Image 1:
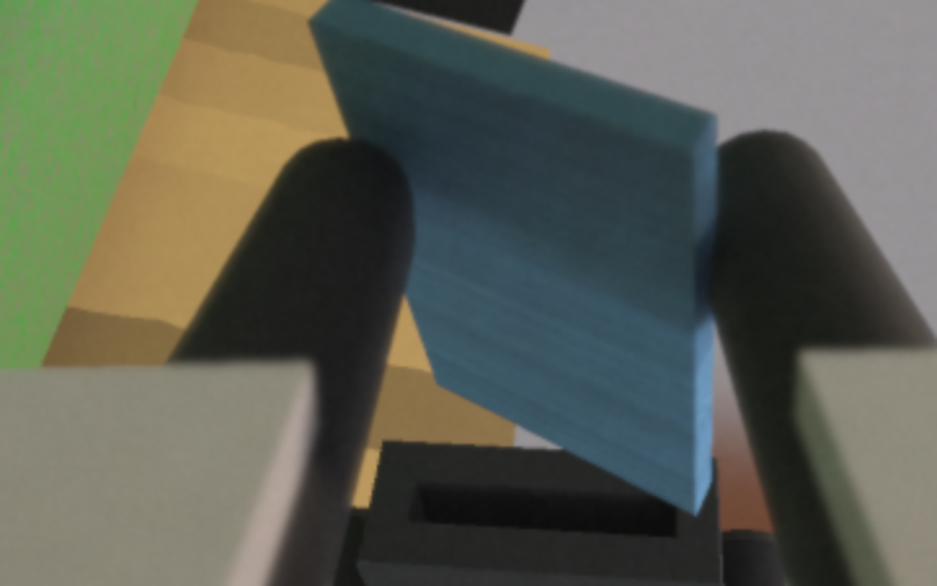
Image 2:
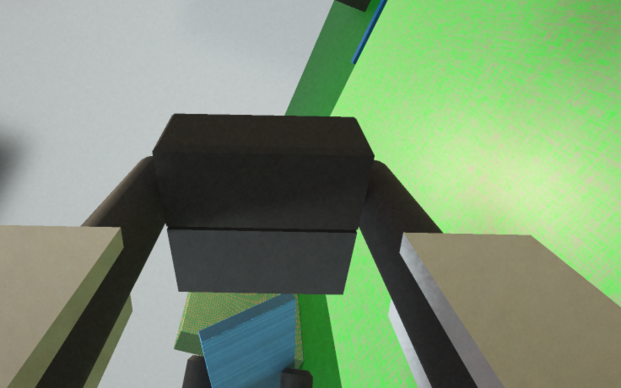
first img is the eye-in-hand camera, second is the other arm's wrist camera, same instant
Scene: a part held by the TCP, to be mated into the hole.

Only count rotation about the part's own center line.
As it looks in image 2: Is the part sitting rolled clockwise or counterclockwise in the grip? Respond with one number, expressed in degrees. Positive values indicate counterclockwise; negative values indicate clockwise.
30

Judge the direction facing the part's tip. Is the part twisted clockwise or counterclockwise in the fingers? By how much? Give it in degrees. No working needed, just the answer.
Counterclockwise, 30°

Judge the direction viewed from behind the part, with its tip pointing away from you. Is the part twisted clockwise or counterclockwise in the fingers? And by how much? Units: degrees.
Clockwise, 30°

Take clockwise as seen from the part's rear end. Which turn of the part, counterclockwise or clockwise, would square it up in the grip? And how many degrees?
Counterclockwise, 30°
